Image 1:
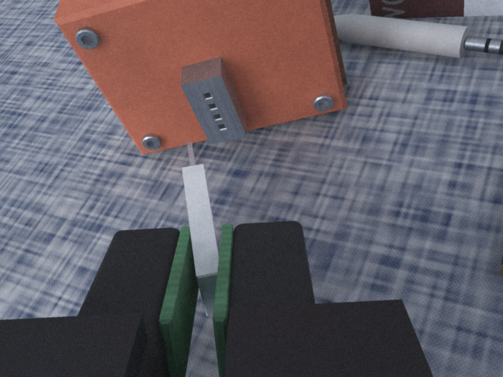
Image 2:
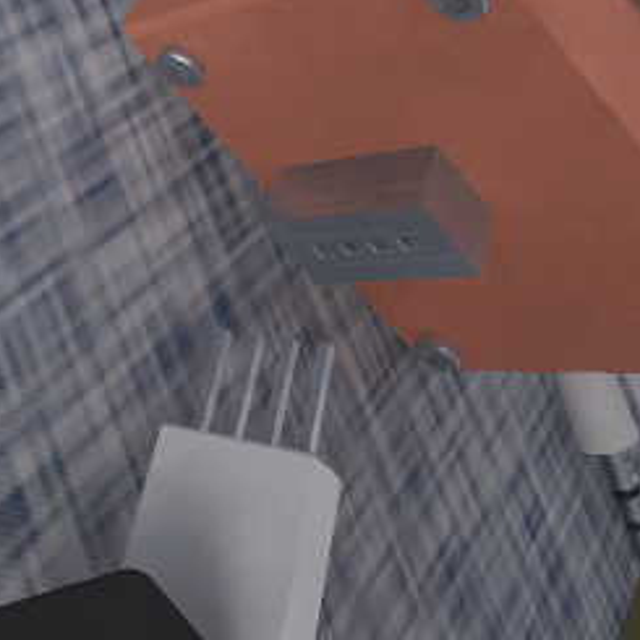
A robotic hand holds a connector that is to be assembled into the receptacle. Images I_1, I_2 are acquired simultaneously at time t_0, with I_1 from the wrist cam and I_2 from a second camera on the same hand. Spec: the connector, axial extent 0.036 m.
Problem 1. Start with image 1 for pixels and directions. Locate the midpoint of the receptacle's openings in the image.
[215, 112]
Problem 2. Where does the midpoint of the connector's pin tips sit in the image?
[193, 160]
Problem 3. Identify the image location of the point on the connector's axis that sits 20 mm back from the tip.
[203, 229]
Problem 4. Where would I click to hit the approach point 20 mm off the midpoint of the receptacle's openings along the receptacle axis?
[213, 175]
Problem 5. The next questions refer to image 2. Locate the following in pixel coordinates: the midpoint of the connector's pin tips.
[274, 337]
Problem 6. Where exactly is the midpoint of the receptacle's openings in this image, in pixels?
[364, 248]
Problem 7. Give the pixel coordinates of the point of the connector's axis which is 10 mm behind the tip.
[244, 469]
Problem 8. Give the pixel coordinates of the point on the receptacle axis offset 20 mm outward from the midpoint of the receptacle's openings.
[301, 470]
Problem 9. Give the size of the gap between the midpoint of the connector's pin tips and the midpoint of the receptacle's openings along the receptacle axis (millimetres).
13
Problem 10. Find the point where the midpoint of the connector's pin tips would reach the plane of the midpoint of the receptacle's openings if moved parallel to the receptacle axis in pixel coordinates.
[316, 210]
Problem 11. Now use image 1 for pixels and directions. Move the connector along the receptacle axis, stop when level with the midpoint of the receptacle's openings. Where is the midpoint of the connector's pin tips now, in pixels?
[195, 122]
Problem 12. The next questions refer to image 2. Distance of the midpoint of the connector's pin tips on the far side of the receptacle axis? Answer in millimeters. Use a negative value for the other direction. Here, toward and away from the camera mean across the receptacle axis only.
-3
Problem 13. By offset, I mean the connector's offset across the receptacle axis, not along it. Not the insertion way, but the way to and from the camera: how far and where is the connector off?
3 mm too close to the camera
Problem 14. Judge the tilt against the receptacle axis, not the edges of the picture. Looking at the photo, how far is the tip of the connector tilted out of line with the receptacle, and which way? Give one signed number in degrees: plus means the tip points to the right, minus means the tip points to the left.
-6°
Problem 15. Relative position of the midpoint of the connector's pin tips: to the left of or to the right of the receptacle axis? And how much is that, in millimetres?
5 mm left
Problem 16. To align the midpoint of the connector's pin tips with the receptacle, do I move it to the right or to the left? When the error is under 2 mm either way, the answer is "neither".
Right
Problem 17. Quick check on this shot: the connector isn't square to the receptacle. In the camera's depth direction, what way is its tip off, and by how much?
Toward the camera, 7°
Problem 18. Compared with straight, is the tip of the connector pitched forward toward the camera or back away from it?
The tip is pitched forward toward the camera.
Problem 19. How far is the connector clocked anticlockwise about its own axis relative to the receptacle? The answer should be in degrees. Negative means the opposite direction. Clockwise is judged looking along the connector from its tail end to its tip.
-13
